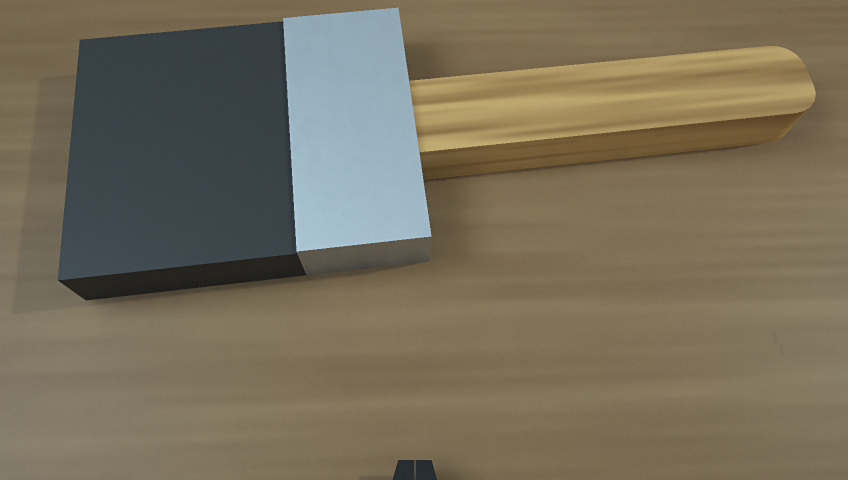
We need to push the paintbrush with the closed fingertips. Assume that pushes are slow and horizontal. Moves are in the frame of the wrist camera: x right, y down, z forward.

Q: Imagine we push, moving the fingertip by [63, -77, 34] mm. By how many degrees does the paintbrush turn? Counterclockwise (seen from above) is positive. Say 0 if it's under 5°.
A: 10

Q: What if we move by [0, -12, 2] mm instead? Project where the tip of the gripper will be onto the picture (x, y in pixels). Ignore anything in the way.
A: [415, 402]

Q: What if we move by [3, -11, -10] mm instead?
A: [434, 421]
